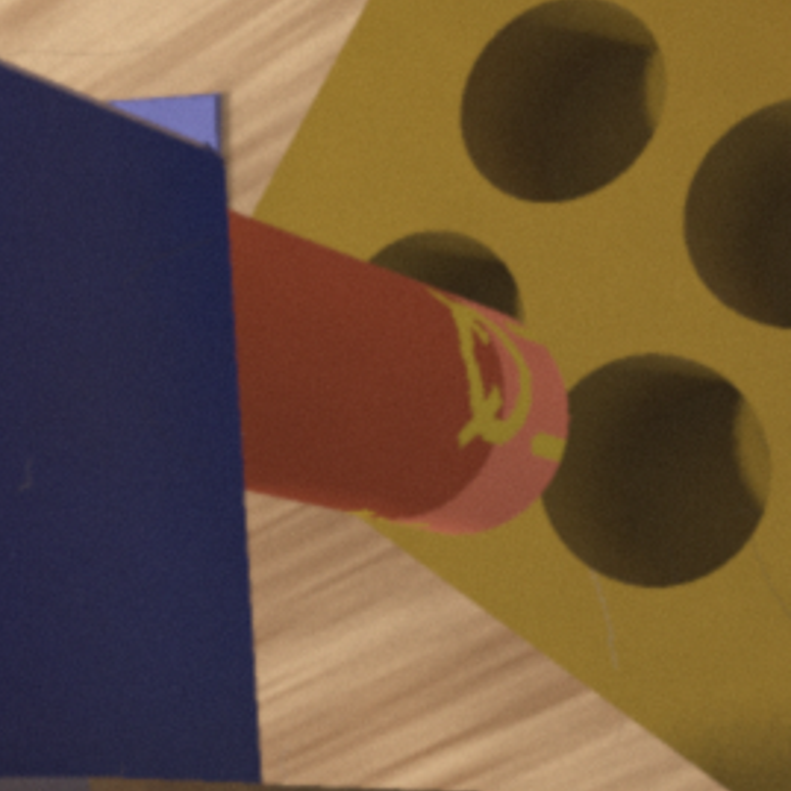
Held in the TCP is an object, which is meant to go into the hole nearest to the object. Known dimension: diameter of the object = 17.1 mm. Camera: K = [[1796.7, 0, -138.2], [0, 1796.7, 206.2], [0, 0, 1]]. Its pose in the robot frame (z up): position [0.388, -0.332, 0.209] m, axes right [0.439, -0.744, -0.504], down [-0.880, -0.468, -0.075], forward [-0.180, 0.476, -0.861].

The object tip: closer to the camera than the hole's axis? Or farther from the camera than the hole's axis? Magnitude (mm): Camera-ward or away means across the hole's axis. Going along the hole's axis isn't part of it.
closer, 2 mm
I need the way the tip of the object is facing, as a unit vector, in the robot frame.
[0.00, -0.34, -0.94]
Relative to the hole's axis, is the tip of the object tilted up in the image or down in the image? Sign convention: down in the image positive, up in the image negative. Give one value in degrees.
0
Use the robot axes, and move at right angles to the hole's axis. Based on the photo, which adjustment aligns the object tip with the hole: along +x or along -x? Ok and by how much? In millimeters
0 mm
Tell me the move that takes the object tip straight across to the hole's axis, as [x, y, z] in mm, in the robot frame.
[0.2, 1.7, -0.6]
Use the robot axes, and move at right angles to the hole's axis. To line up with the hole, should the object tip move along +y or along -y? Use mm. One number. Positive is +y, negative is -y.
2
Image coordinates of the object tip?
(458, 419)
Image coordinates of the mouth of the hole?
(648, 468)
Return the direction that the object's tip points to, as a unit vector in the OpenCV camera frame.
[0.73, 0.23, 0.65]
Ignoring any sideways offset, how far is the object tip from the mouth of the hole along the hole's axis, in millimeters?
35 mm
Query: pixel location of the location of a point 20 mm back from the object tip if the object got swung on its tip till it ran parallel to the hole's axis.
(307, 374)
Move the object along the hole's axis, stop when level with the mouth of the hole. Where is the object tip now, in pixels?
(665, 481)
